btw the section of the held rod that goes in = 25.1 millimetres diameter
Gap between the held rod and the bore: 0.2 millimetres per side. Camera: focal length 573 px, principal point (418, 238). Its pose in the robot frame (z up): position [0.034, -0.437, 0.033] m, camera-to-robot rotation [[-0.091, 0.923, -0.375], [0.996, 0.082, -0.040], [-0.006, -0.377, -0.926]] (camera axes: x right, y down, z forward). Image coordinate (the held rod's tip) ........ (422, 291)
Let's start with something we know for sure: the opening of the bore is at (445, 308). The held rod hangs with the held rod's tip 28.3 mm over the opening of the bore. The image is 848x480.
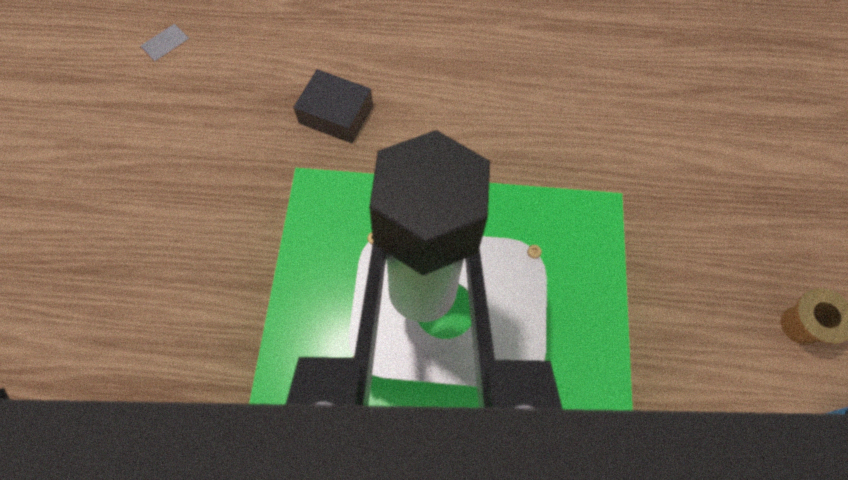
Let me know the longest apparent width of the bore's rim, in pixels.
61
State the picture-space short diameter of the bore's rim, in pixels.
59
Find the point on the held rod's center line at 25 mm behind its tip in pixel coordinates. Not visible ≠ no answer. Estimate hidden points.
(424, 263)
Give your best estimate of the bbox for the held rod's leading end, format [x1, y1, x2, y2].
[393, 266, 450, 318]
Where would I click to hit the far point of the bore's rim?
(446, 279)
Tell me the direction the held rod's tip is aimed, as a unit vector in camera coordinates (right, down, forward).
[-0.03, 0.46, 0.89]
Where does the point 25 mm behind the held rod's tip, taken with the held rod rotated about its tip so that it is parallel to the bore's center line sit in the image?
(421, 269)
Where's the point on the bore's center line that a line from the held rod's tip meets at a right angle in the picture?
(447, 288)
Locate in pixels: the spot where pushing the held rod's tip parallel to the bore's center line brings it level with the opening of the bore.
(422, 311)
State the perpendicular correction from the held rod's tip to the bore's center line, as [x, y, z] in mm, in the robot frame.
[-2.0, 9.5, 0.0]
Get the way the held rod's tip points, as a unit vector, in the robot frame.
[0.09, -0.02, -1.00]
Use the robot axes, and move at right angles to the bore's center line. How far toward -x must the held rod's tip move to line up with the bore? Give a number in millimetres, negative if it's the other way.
2
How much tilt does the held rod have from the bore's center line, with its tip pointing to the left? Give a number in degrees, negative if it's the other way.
1.5
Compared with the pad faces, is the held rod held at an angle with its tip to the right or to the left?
Left
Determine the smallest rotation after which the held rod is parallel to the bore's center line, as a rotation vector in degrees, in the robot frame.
[1, 5, 0]
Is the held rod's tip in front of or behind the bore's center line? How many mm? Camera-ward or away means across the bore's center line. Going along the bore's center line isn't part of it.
2 mm in front
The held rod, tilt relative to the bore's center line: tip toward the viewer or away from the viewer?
Toward
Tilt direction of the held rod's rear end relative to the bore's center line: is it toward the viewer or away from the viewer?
Away
